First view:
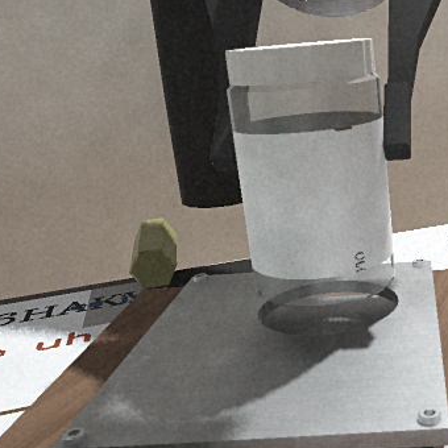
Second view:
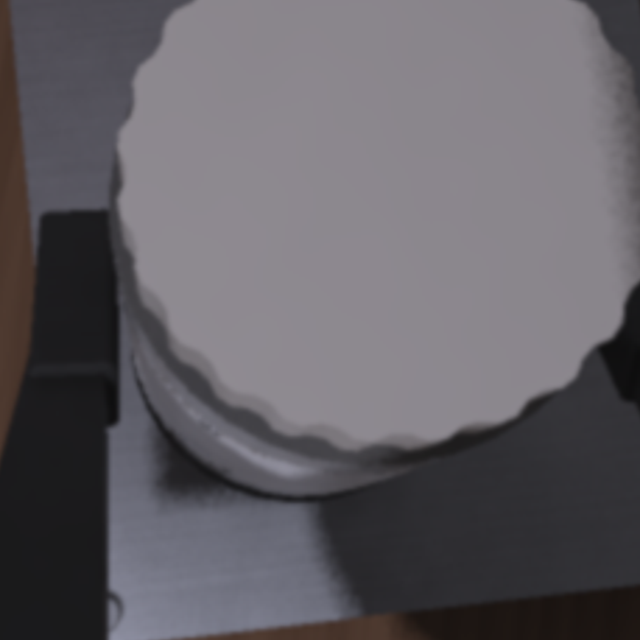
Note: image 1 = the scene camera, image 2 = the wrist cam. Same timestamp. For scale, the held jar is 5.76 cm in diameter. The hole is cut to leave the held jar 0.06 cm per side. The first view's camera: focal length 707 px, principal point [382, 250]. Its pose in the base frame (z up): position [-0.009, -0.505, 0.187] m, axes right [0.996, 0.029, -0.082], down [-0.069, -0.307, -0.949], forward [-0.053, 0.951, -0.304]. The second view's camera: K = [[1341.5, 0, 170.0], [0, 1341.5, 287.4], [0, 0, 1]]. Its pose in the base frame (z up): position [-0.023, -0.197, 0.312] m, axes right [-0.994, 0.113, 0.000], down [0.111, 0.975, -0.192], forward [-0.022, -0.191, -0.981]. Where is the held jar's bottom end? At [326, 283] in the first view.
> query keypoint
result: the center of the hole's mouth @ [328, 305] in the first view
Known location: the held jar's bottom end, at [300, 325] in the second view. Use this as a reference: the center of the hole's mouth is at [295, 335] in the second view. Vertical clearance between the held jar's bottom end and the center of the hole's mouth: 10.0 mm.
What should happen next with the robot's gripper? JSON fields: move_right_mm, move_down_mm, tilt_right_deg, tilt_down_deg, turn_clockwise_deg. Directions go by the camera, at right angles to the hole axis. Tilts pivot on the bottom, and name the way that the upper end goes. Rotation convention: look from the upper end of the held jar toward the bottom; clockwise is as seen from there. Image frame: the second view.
{"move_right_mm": 0.1, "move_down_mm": 0.2, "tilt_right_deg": 0, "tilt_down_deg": 0, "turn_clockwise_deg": 0}
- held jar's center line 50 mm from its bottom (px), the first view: [312, 163]
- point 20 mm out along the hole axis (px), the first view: [323, 260]
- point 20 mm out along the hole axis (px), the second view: [306, 316]
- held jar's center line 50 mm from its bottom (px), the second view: [335, 263]
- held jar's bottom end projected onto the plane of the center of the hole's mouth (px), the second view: [294, 334]
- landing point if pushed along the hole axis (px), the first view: [328, 305]
